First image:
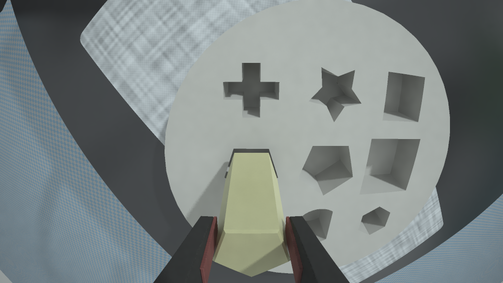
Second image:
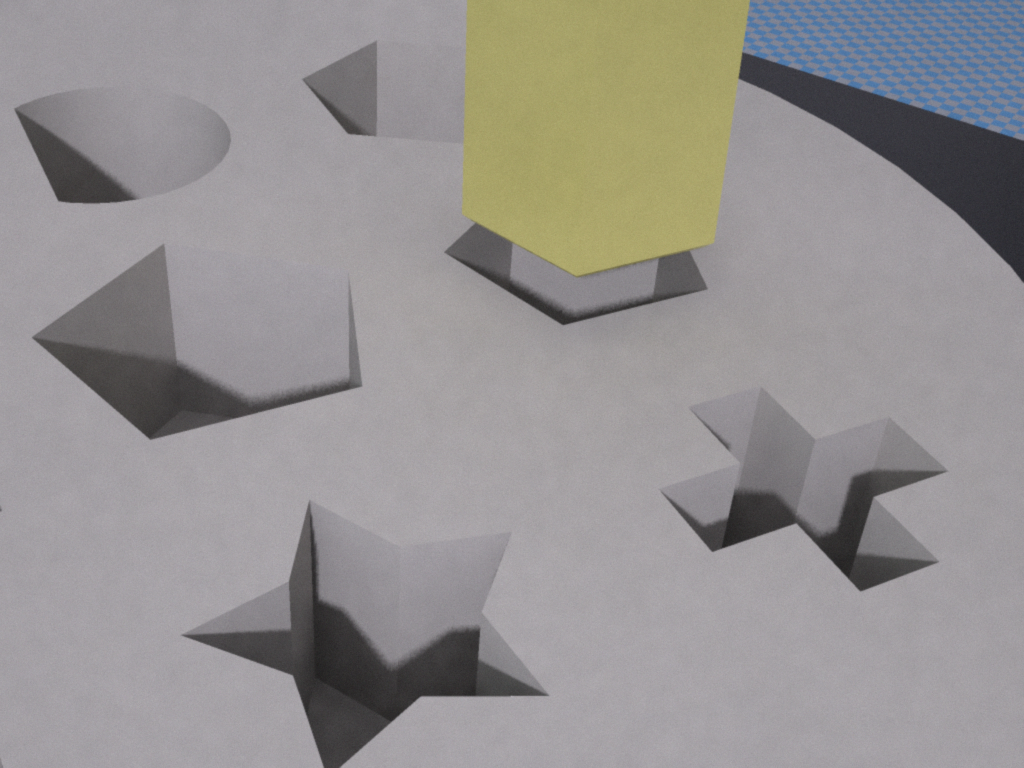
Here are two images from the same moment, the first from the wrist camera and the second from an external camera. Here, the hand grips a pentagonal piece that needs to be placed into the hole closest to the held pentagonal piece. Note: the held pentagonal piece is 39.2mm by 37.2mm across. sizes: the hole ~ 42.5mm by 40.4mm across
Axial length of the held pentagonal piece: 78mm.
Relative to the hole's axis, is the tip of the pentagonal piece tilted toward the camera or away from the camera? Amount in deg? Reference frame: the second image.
toward, 1°

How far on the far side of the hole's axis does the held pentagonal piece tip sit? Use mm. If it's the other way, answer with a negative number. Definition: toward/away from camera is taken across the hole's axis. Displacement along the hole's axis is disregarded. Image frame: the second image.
-2.2
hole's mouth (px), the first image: (251, 170)
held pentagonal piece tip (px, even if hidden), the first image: (251, 172)
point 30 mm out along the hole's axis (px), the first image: (250, 191)
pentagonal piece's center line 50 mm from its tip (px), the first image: (251, 217)
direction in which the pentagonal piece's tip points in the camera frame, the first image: [0.00, -0.40, 0.92]
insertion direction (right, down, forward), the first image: [0.01, -0.37, 0.93]
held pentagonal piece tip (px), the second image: (590, 215)
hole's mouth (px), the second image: (579, 248)
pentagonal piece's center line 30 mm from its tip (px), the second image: (606, 34)
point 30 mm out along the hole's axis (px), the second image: (599, 78)
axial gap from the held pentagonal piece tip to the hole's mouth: 7.6 mm
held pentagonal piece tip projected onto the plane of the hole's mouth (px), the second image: (586, 256)
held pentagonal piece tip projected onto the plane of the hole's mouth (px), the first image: (251, 167)
